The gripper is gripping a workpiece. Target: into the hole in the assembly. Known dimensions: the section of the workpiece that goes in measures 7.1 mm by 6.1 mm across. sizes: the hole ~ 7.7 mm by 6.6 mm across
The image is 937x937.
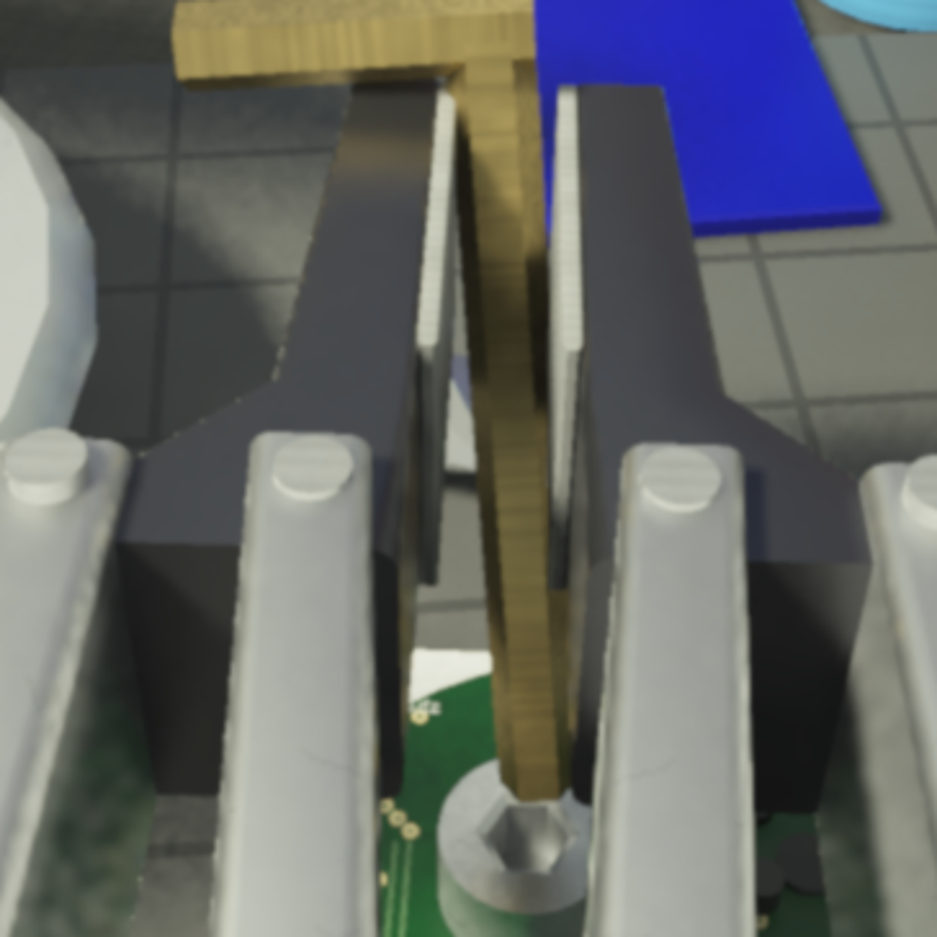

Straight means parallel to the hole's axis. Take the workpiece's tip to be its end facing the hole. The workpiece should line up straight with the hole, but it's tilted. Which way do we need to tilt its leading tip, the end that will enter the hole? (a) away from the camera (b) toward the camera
a

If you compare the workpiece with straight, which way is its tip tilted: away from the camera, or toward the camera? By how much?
Toward the camera, 20 degrees

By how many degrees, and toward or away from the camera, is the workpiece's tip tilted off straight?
20 degrees, toward the camera.

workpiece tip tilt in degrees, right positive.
6

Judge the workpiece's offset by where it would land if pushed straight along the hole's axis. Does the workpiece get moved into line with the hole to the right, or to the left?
left
